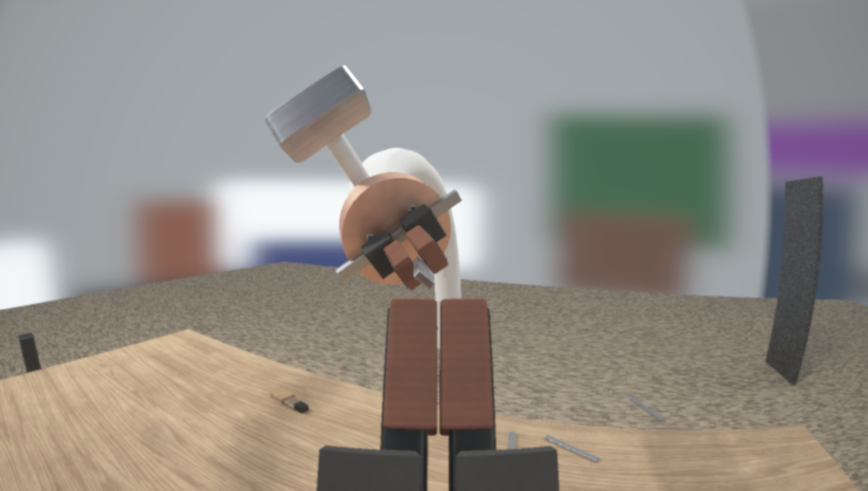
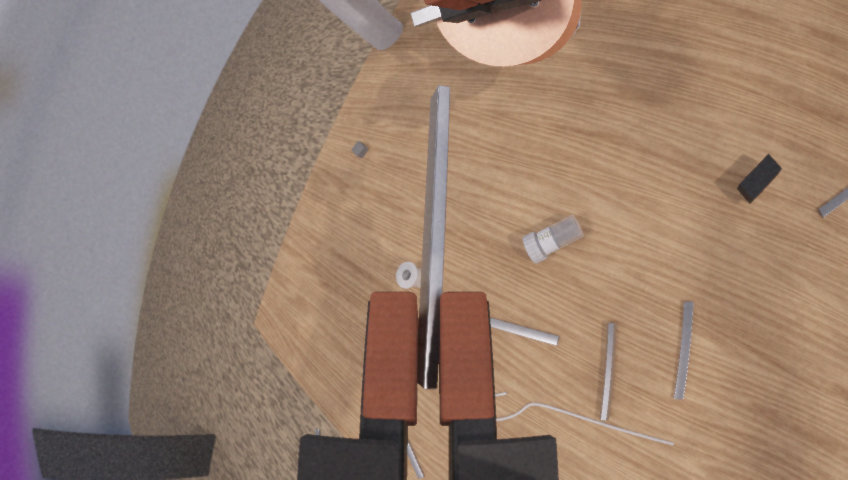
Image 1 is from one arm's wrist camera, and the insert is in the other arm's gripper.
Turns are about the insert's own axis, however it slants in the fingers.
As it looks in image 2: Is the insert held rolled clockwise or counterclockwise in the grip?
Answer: clockwise

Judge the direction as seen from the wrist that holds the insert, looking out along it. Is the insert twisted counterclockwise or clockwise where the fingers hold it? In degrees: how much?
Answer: 16° clockwise

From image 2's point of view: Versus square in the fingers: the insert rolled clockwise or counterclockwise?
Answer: clockwise

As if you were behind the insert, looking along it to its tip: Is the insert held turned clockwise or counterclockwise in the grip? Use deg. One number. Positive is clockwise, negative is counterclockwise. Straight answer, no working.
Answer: 16
